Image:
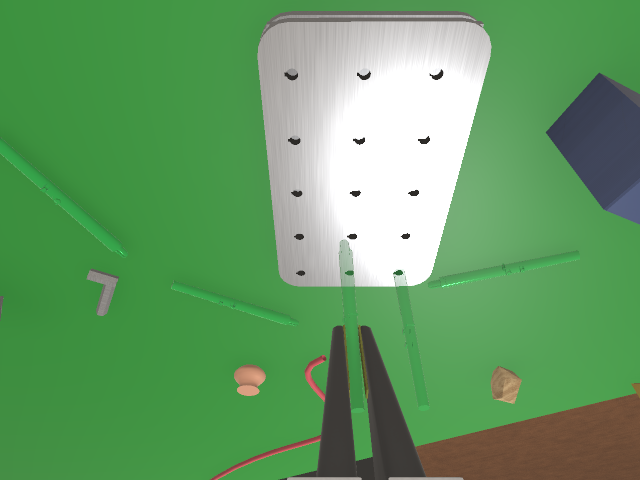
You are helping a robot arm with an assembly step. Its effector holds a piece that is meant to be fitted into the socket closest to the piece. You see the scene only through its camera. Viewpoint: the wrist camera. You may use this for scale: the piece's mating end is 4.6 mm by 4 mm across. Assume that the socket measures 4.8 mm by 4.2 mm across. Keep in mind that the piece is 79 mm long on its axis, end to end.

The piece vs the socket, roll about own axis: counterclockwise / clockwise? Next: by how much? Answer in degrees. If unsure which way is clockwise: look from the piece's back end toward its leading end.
Can't tell exactly from this view: somewhere between 31 degrees clockwise and 3 degrees counterclockwise. A closer look or another angle would help.

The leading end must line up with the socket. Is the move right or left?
right

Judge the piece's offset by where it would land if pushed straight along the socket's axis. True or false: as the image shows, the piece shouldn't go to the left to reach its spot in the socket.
True

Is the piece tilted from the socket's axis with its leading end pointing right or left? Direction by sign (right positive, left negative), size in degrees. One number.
0

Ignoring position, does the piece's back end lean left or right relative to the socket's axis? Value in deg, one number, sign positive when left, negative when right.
0

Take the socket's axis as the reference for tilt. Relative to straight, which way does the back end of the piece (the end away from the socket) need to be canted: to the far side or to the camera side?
Camera side
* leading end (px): [344, 241]
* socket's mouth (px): [352, 236]
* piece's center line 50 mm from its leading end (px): [351, 336]
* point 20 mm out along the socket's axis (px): [355, 267]
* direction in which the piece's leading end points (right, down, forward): [-0.02, -0.75, 0.66]
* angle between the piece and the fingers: 21 degrees
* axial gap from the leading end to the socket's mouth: 2.8 mm
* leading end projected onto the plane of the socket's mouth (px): [344, 236]
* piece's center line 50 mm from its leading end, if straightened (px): [350, 330]
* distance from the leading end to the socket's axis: 4.1 mm
